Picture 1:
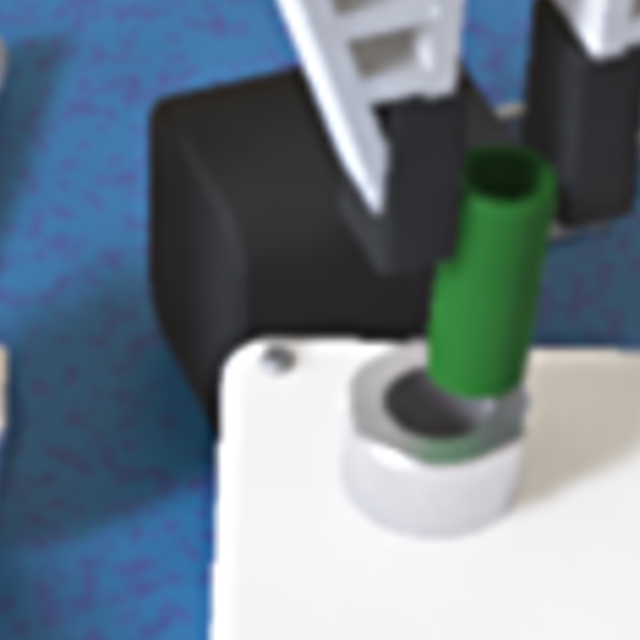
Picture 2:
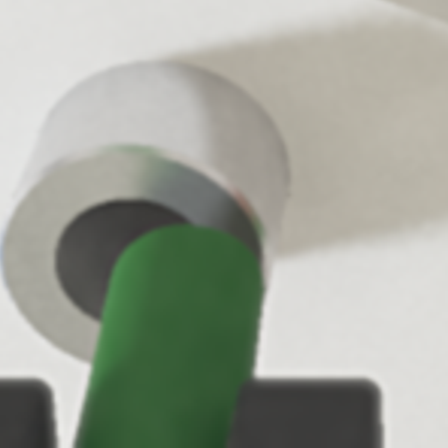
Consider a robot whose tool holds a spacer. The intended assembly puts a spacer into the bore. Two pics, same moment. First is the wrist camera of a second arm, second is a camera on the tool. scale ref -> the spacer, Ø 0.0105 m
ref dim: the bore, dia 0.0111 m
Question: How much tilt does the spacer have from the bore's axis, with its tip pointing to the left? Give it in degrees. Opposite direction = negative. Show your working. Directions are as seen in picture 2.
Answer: Tip at (188, 289)
10 mm back along its center line: (169, 396)
If it were straight, that would be at (160, 397)
The difference has a component of 8.1 px to the right
At about 15.88 px/mm, that's 8.1 / 15.88 = 0.5 mm
Its back end leans asin(0.5 / 10) = 3° that way, so its tip points to the left
=> 3
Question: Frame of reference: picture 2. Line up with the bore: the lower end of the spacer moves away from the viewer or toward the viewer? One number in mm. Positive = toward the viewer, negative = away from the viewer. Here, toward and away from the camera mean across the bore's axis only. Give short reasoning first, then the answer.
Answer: Picture 2: tip at (188, 289), bore at (133, 265)
Picture 1: tip at (476, 365), bore at (436, 402)
Let g be the gap along the axis, d the offset away from picture 2's camera, and s the offset to the right in picture 2
s ≈ 4.1 mm
In picture 2 it looks 0.6 mm out along the axis: 0.64 g + 0.77 d - 0.02 s = 0.6
In picture 1 it looks 4.0 mm out along the axis: 0.73 g - 0.67 d + 0.12 s = 4.0
Solving: g = 3.2 mm, d = -1.8 mm
=> -1.8
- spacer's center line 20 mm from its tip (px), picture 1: (499, 210)
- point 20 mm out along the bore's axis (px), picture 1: (448, 252)
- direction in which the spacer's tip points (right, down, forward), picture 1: [-0.08, 0.66, 0.75]
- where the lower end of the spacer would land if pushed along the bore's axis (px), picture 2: (196, 258)
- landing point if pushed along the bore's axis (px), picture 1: (474, 388)
